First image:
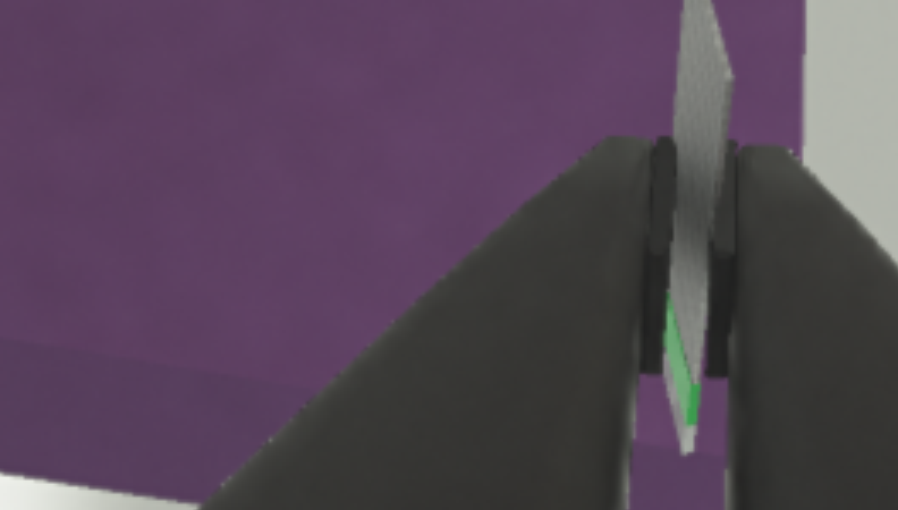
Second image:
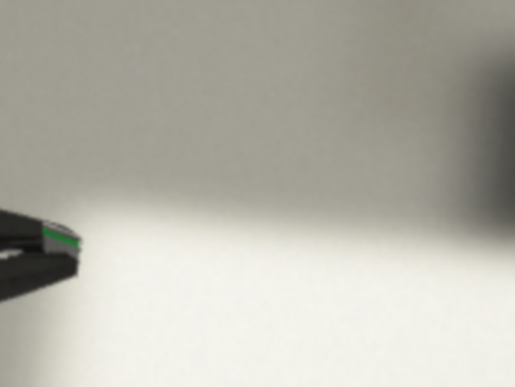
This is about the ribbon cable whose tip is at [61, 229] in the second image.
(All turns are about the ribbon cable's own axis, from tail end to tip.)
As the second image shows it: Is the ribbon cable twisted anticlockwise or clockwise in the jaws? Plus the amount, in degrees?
Clockwise, 15°

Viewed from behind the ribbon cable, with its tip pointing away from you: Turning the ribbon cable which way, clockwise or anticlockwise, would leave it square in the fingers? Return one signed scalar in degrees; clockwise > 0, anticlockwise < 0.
15

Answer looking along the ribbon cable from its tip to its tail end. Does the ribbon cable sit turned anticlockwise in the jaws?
No

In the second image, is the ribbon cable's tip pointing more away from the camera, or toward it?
Toward

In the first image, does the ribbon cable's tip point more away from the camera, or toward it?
Away
